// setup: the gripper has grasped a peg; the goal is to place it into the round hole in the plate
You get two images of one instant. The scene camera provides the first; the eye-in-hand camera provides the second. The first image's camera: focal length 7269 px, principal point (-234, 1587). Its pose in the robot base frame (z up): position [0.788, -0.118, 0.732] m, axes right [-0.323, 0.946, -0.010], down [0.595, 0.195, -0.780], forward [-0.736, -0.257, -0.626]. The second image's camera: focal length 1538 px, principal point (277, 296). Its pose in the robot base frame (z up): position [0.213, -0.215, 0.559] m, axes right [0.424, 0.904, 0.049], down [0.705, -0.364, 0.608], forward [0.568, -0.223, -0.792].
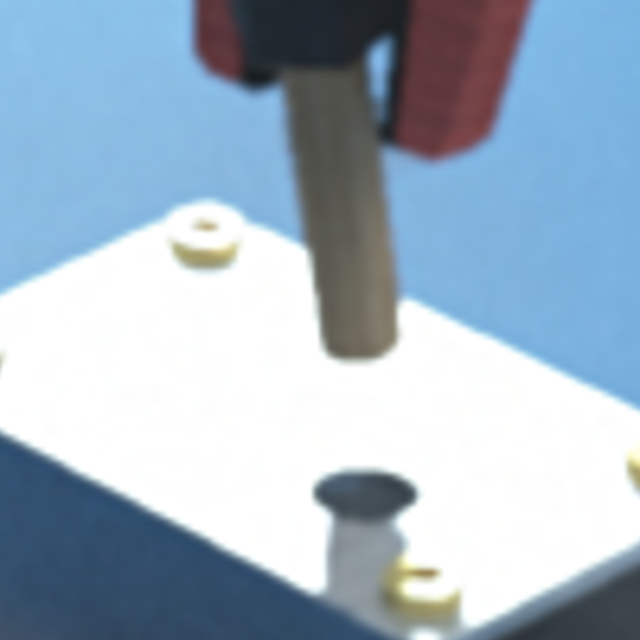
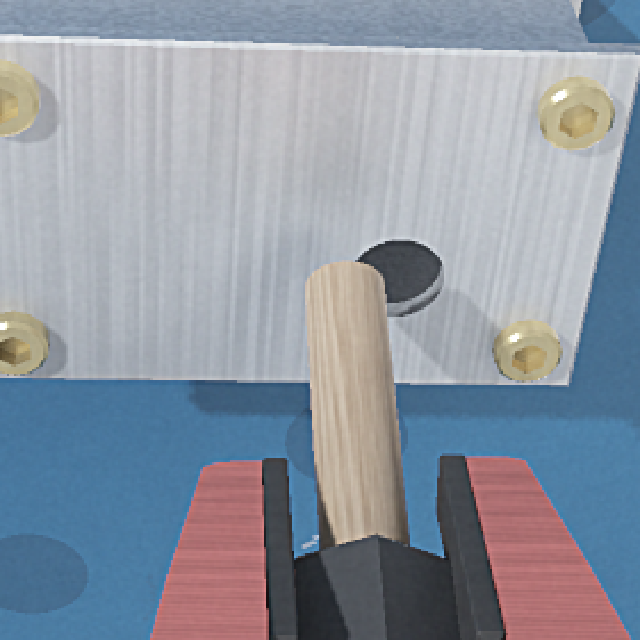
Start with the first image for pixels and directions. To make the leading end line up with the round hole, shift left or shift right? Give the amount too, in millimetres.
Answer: 0.9 mm right
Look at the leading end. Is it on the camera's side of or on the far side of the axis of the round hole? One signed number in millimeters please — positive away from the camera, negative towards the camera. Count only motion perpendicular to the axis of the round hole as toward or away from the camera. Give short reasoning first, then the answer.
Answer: The first image: leading end at (360, 340), round hole at (365, 493)
The second image: leading end at (344, 287), round hole at (396, 279)
Let g be the gap along the axis, d the offset away from the first image's camera, and s the offset to the right in the first image
s ≈ -0.9 mm
In the first image it looks 11.8 mm out along the axis: 0.86 g + 0.5 d = 11.8
In the second image it looks -0.1 mm out along the axis: 0.61 g - 0.7 d - 0.37 s = -0.1
Solving: g = 8.9 mm, d = 8.3 mm
So: 8.3
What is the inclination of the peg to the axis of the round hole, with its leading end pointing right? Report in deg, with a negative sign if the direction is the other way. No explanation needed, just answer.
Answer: 8
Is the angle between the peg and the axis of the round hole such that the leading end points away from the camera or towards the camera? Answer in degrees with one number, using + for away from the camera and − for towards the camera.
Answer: 8
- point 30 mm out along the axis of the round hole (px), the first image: (381, 148)
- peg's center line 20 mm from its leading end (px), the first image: (333, 132)
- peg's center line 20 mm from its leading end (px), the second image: (359, 473)
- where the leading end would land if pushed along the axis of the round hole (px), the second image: (336, 230)
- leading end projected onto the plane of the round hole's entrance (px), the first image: (356, 439)
